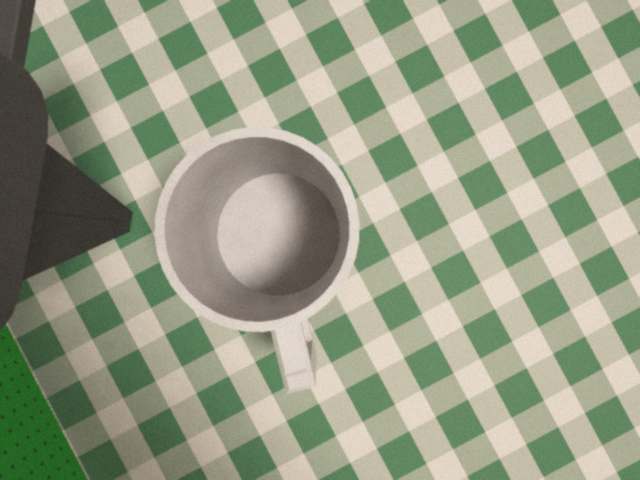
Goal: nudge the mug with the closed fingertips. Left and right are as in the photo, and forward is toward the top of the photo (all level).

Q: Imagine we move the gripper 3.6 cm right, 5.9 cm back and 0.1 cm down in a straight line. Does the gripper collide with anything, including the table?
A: No.
